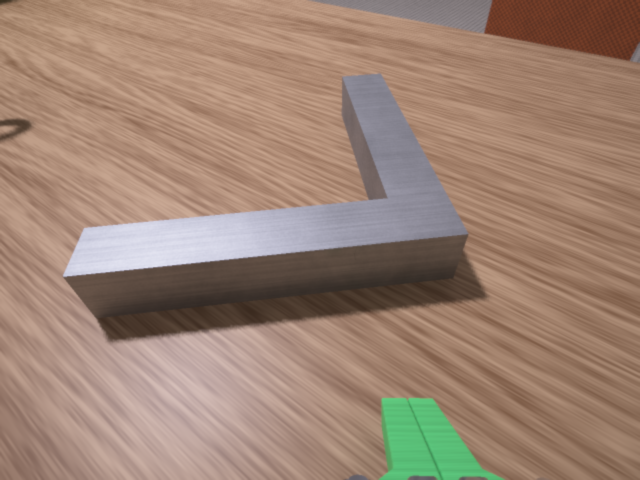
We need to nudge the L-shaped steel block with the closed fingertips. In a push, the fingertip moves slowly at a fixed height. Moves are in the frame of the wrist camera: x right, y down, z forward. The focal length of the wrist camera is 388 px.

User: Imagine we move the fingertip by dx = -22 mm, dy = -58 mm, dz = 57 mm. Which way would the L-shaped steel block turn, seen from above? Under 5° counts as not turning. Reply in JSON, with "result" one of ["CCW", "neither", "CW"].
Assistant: {"result": "neither"}

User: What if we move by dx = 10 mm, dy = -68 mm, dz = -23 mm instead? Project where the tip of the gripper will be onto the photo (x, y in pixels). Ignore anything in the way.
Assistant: (459, 210)

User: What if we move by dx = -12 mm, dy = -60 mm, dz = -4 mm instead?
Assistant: (373, 239)
